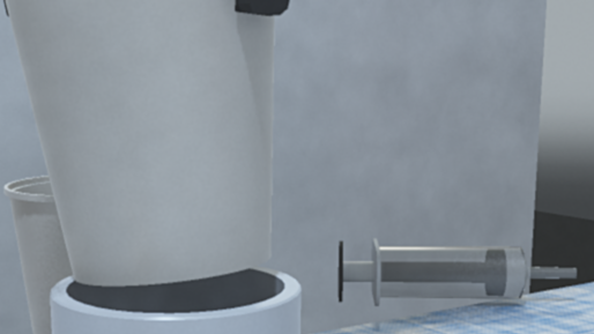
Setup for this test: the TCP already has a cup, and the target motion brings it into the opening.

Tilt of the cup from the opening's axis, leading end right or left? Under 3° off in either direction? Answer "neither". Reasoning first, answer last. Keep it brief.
Leading end at (172, 266)
50 mm back along its center line: (142, 9)
If it were straight, that would be at (166, 6)
The difference has a component of 24.1 px left
At about 5.28 px/mm, that's 24.1 / 5.28 = 4.6 mm
Its upper end leans asin(4.6 / 50) = 5° that way, so its leading end points right
So: right
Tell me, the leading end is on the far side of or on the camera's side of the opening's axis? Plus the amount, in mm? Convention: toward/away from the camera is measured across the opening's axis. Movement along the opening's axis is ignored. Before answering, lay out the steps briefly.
Leading end at (172, 266), opening at (175, 285)
Gap along the axis ≈ 2.3 mm
Pushed straight in, it lands at (172, 277)
Its miss has a component of 8.0 px away from the camera
Scale that way ≈ 1.14 px/mm
Offset = 8.0 / 1.14 = 7.0 mm
So: far side, 7.0 mm
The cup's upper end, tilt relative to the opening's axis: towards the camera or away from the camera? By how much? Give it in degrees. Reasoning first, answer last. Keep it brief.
If it were straight, the cup would be seen about 78° from end-on
It's seen about 82° from end-on
Its upper end leans 82 - 78 = 4° away from the camera, so its leading end points towards the camera
So: away, 4°
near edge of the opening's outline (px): (175, 313)
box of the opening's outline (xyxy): [66, 263, 284, 313]
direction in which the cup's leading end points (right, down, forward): [0.11, 0.98, 0.17]
